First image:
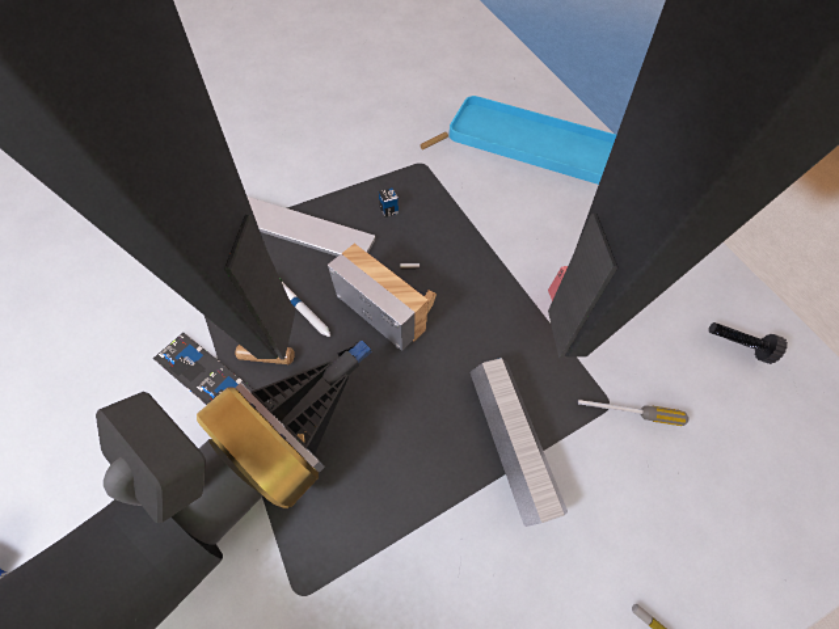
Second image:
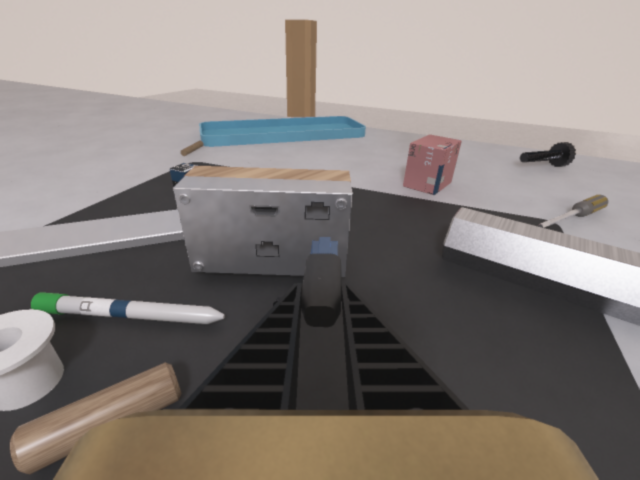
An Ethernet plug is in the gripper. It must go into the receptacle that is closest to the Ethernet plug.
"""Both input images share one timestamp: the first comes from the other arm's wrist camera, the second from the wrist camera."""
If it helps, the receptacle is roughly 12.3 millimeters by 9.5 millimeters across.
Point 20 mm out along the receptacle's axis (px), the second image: [316, 231]
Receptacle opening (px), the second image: [317, 212]
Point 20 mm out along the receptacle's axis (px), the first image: [370, 334]
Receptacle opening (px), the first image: [386, 319]
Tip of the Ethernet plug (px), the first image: [366, 346]
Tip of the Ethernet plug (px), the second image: [325, 246]

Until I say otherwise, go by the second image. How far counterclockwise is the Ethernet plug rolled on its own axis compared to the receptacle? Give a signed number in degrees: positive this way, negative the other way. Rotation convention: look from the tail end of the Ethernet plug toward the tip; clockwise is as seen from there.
2

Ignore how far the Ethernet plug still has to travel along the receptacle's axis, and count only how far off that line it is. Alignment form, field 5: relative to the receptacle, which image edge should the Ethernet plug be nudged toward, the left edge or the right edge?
Left edge

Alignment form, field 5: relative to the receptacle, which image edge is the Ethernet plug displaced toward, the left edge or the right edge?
Right edge
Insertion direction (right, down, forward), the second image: [0.03, -0.53, 0.85]

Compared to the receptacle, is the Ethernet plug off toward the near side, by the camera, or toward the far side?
Toward the far side, 2.4 mm.
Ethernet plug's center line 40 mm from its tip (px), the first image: [330, 378]

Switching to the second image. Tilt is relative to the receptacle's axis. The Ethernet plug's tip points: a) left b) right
b
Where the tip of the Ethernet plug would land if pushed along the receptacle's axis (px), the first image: [390, 323]
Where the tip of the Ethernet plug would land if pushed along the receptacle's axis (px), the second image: [325, 217]
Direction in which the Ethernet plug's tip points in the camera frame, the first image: [0.69, -0.64, 0.34]
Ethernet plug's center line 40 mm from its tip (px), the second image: [320, 308]
